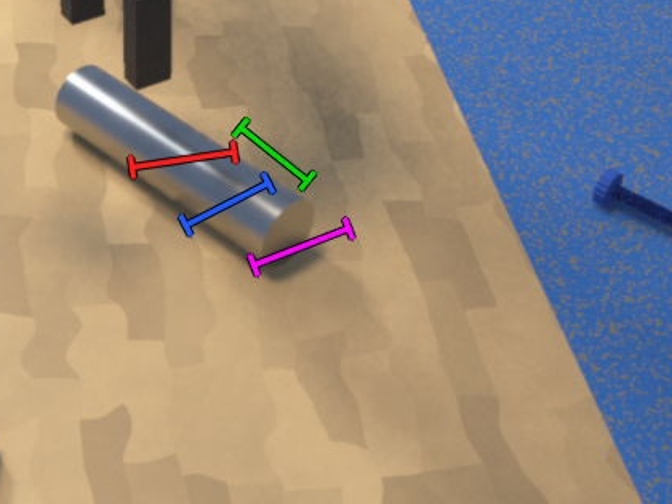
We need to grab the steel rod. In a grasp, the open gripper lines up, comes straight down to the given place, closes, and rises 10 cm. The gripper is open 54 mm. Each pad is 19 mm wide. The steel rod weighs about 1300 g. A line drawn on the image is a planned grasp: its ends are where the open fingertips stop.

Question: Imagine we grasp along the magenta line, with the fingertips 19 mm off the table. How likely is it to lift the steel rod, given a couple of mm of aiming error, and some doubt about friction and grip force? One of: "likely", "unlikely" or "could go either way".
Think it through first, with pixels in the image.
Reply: Open fingertips: (253, 265) and (348, 228)
Way in: clear.
The fingers overlap it by 16 mm from their tips.
They only catch its edge, so the first finger pushes it aside.
Answer: unlikely
